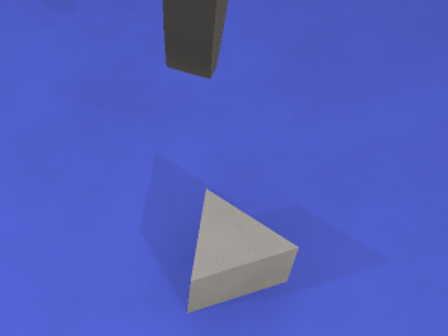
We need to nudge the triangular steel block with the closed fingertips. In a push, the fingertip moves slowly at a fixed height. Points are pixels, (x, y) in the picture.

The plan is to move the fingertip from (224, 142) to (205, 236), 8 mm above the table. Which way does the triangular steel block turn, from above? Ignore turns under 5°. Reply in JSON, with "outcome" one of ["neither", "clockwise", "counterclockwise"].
{"outcome": "counterclockwise"}
